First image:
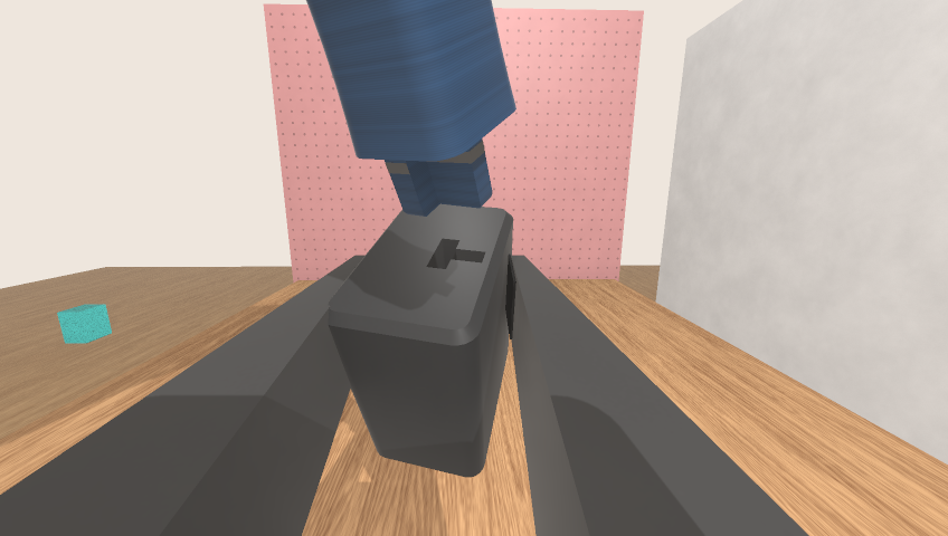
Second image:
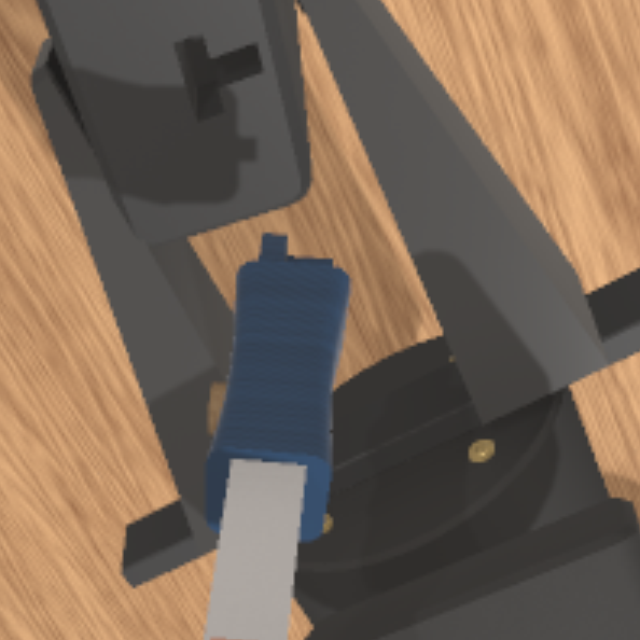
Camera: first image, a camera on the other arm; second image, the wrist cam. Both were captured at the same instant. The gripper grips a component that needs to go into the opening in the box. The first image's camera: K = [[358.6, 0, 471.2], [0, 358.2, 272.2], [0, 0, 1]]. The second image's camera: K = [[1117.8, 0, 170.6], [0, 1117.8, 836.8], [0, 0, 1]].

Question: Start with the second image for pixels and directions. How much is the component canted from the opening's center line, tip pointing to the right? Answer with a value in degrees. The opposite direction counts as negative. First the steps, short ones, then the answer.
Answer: Tip at [296, 265]
50 mm back along its center line: [262, 529]
If it were straight, that would be at [316, 504]
The difference has a component of 55.3 px to the left
At about 7.57 px/mm, that's 55.3 / 7.57 = 7.3 mm
Its rear end leans asin(7.3 / 50) = 8° that way, so its tip points to the right
Answer: 8

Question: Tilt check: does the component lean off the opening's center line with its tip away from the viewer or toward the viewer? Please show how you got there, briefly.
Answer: If it were straight, the component would be seen about 34° from end-on
It's seen about 40° from end-on
Its rear end leans 40 - 34 = 6° away from the viewer, so its tip points toward the viewer
Answer: Toward

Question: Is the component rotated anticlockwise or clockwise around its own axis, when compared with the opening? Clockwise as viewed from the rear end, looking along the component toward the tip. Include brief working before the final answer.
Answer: Across its tip, its midline runs from [262, 263] to [330, 268]
Matched to the opening, that would run from [263, 272] to [330, 259]
So it's rolled about 17° clockwise
Answer: Clockwise

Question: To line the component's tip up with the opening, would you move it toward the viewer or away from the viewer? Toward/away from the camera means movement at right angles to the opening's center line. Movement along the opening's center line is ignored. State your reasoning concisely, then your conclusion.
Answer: The second image: tip at [296, 265], opening at [222, 70]
The first image: tip at [455, 199], opening at [458, 254]
Let g be the gap along the axis, d the offset away from the second image's camera, and s the offset to the right in the second image
s ≈ 9.5 mm
In the second image it looks 25.3 mm out along the axis: 0.45 g + 0.89 d - 0.05 s = 25.3
In the first image it looks 8.1 mm out along the axis: 0.82 g - 0.5 d - 0.28 s = 8.1
Solving: g = 23.5 mm, d = 17.1 mm
Answer: Toward
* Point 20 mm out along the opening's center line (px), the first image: [452, 171]
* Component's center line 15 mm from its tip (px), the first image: [426, 89]
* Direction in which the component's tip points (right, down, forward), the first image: [0.21, 0.76, 0.62]
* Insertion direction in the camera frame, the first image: [0.04, 0.79, 0.62]
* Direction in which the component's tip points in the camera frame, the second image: [0.14, -0.91, 0.39]
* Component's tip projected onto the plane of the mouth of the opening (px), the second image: [289, 175]
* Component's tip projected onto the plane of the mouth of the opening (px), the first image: [463, 314]
